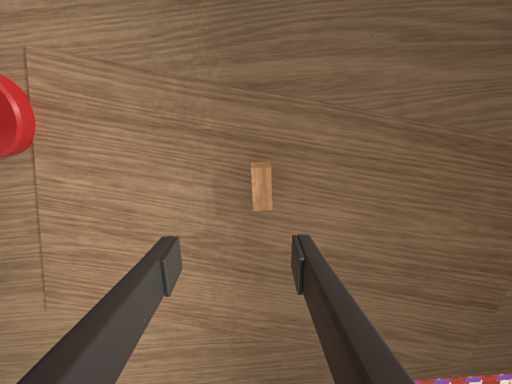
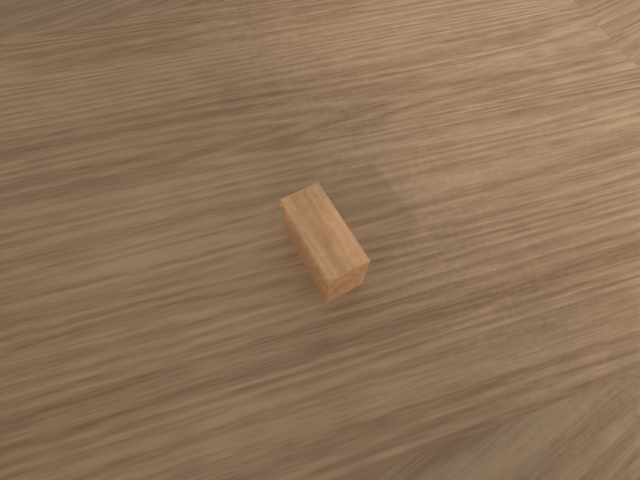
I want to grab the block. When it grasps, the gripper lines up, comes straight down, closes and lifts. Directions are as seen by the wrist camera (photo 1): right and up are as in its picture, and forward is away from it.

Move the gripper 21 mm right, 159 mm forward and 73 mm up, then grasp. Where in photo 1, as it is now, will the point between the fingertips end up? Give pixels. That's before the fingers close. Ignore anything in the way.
(266, 152)

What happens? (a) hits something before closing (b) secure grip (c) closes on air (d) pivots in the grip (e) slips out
c

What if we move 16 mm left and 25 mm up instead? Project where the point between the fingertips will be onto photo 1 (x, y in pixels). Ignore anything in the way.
(204, 199)

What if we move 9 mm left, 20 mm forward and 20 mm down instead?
(222, 278)

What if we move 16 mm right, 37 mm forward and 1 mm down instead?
(265, 239)

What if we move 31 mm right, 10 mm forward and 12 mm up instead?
(296, 224)
